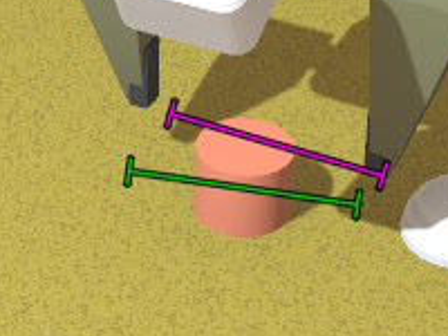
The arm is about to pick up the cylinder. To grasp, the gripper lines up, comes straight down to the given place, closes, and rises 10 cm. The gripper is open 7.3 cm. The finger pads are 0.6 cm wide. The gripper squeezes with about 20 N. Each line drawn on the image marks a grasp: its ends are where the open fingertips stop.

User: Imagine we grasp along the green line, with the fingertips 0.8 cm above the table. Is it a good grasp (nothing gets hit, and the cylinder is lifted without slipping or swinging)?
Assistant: Yes.
